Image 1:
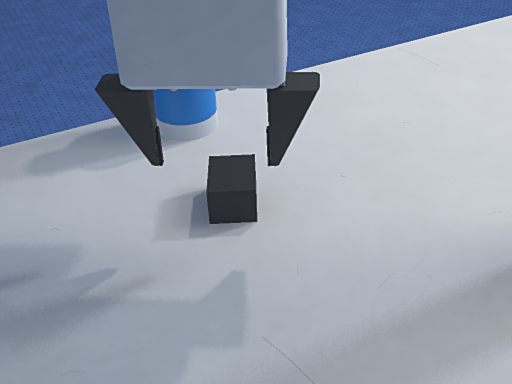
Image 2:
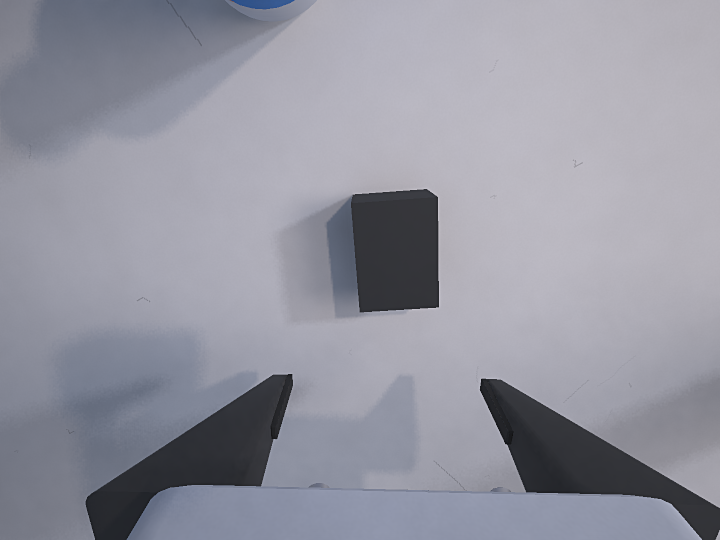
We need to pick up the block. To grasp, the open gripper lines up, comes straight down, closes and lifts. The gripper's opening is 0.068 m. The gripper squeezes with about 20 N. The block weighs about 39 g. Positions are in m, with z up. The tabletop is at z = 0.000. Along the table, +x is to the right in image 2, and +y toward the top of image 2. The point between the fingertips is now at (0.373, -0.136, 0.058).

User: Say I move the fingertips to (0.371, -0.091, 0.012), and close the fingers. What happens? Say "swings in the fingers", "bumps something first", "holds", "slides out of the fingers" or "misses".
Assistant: holds

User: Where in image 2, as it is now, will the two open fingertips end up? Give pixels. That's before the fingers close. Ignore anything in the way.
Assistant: (300, 229) and (454, 232)

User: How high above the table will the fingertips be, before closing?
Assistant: 0.012 m
